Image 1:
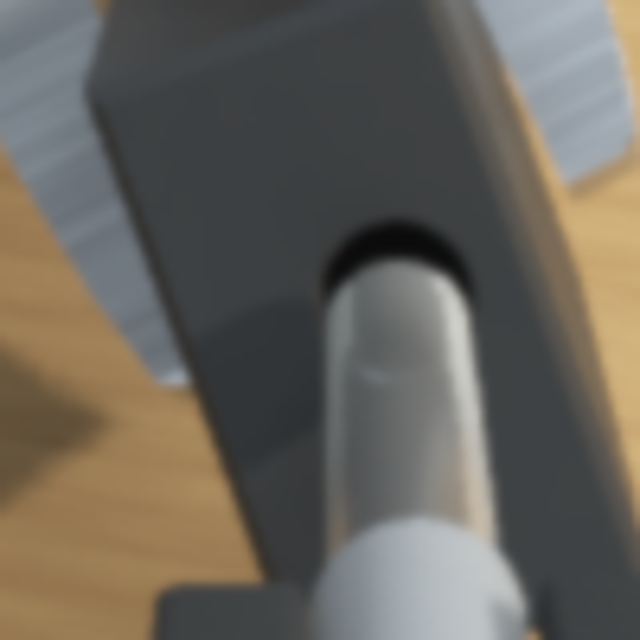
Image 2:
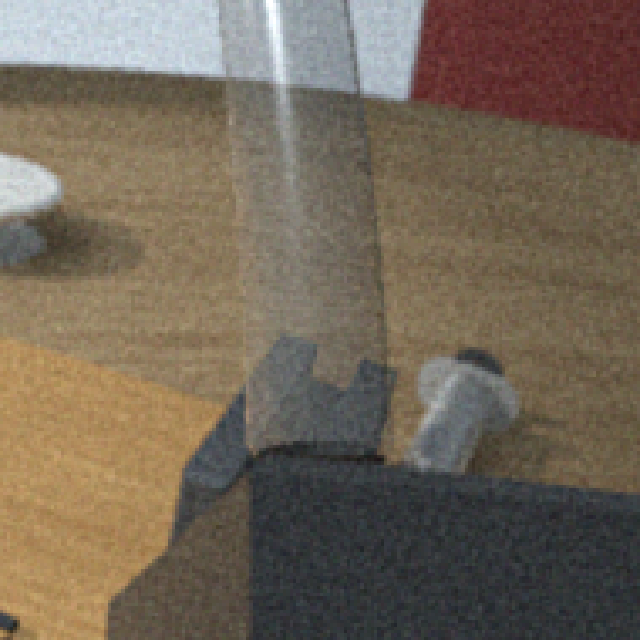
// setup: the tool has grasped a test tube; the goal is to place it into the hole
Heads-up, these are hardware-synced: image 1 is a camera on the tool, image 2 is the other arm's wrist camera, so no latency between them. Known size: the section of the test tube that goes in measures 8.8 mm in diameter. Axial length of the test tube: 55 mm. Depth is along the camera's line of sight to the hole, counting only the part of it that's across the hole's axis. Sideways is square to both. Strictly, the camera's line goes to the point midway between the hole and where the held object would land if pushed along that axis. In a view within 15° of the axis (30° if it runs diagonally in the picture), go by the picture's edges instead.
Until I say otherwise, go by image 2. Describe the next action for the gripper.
It's lined up and straight, so guide it straight in.
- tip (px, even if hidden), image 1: (396, 328)
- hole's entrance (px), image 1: (394, 299)
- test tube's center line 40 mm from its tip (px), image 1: (415, 626)
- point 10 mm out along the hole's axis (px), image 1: (398, 358)
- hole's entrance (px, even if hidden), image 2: (322, 541)
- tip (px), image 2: (320, 458)
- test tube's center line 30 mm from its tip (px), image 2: (286, 27)
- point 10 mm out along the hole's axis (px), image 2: (317, 377)
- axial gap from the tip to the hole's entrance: 5 mm
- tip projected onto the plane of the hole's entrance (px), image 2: (322, 541)
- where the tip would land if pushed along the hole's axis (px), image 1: (394, 299)
